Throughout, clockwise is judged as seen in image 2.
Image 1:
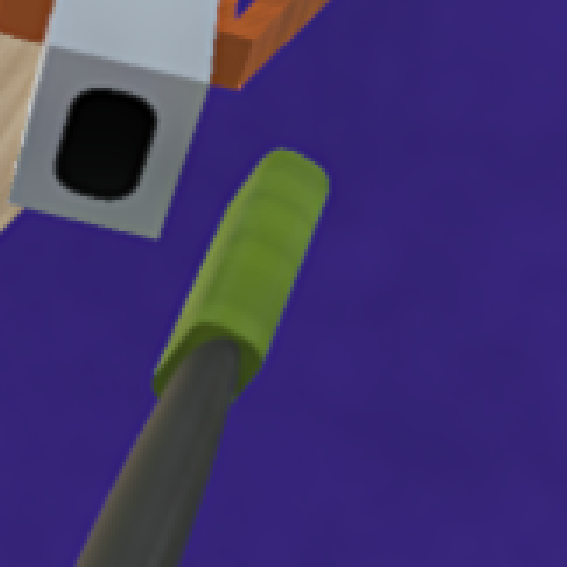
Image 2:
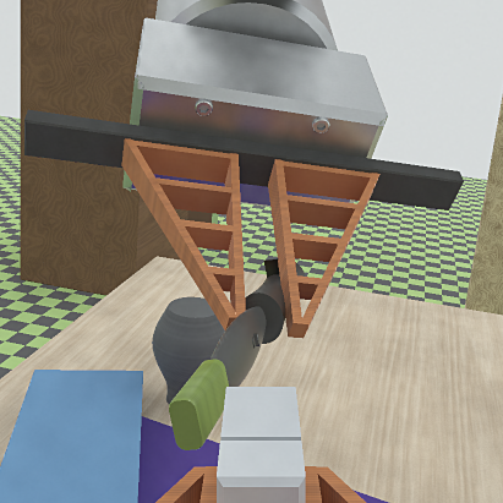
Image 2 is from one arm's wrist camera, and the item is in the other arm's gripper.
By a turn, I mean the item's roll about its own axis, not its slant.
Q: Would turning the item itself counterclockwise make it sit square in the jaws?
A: No

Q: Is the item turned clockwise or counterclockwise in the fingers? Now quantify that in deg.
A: 21° counterclockwise
